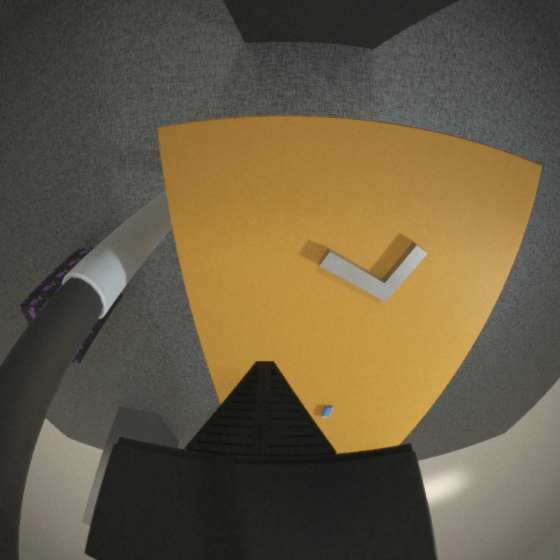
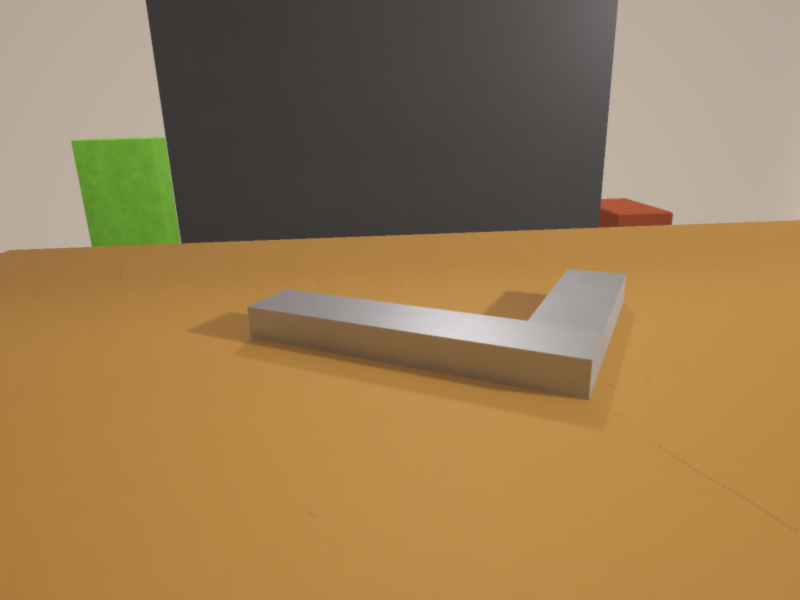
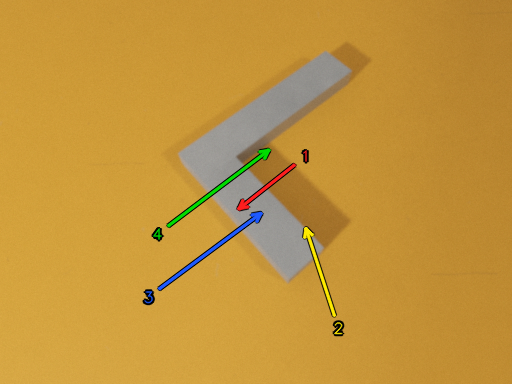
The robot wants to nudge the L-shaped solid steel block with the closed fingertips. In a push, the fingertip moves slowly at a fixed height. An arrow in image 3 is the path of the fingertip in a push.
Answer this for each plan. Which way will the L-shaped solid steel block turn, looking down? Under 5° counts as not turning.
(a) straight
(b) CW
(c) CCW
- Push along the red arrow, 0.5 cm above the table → b
